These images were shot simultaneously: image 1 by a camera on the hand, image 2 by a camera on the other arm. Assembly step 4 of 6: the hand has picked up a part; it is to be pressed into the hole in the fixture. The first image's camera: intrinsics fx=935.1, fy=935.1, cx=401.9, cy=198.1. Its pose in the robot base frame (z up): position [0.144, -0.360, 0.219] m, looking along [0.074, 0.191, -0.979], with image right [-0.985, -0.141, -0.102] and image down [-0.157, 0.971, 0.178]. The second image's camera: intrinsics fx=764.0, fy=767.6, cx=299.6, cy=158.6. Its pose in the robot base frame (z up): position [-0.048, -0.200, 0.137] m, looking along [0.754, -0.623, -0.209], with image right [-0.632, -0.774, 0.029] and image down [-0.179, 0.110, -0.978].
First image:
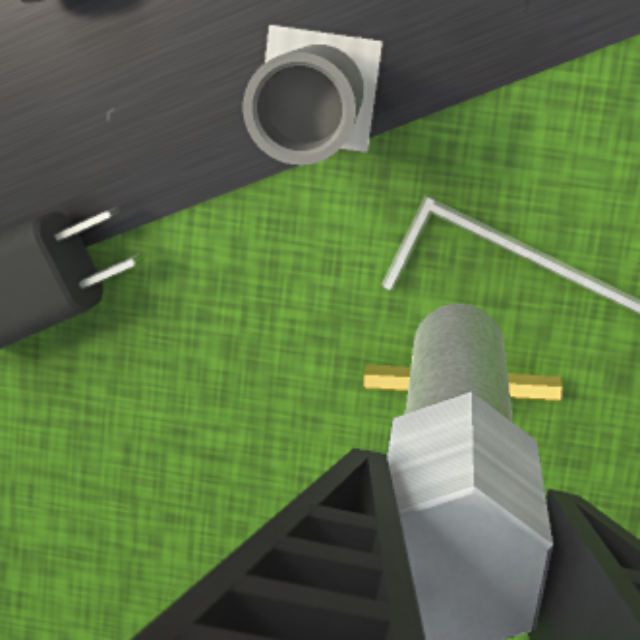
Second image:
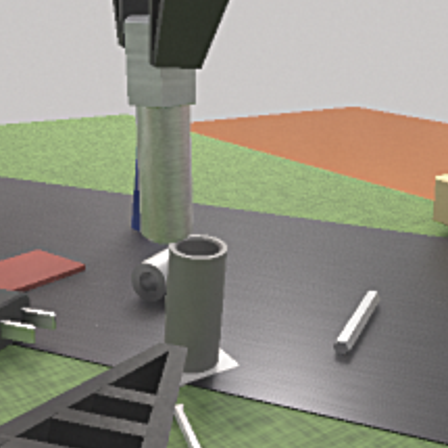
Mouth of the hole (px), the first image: (299,109)
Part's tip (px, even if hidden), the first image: (459,341)
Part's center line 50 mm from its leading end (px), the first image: (458,506)
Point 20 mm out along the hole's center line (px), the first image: (287,121)
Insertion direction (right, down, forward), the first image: [-0.01, -0.19, 0.98]
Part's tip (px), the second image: (167,236)
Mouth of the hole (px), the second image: (198,246)
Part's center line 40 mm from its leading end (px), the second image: (162,102)
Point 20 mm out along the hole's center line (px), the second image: (201,194)
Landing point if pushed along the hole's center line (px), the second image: (164,307)
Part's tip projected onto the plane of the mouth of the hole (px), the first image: (451,300)

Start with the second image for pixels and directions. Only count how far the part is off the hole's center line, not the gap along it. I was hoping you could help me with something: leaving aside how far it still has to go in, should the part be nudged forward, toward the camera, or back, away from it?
back

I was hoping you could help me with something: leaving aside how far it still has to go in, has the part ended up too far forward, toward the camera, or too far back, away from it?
forward

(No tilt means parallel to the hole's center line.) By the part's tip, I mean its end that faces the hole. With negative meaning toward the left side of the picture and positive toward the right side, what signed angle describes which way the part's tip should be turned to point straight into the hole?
-5°

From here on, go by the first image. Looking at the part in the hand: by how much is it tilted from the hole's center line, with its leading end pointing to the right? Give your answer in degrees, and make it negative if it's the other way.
4

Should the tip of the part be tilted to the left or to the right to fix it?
The tip should be tilted to the left.
